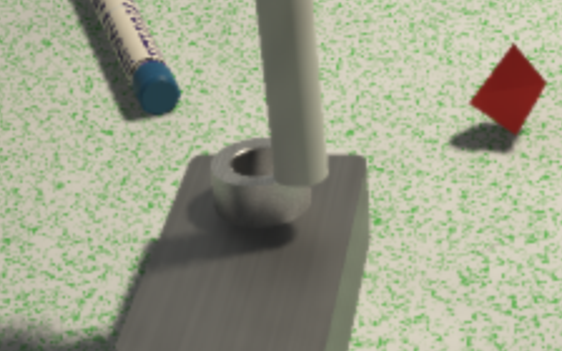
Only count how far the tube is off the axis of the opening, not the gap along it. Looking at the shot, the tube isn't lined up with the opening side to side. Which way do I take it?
Left
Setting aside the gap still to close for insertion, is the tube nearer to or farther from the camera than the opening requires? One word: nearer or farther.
nearer
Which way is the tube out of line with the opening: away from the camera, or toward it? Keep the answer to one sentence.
It is out of line toward the camera.
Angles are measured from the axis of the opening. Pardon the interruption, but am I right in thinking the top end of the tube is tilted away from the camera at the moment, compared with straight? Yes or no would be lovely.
Yes
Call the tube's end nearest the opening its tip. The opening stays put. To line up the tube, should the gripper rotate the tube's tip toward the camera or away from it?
Rotate the tip 3° away from the camera.
